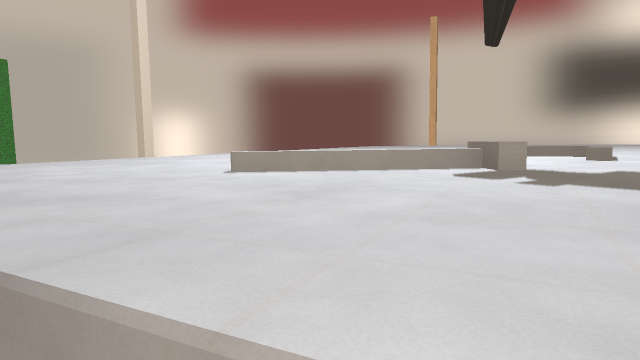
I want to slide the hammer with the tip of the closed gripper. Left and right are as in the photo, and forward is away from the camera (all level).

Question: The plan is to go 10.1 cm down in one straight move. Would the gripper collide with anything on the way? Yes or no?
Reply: Yes
